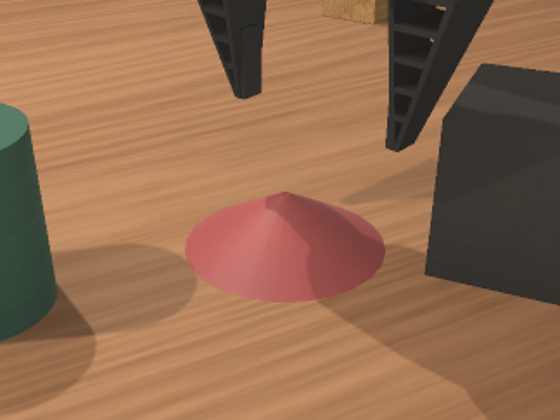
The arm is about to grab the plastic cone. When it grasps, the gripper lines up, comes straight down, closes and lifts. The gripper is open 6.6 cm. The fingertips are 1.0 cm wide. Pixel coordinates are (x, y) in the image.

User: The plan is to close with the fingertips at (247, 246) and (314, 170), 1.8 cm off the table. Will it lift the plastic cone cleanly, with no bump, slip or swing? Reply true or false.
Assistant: false
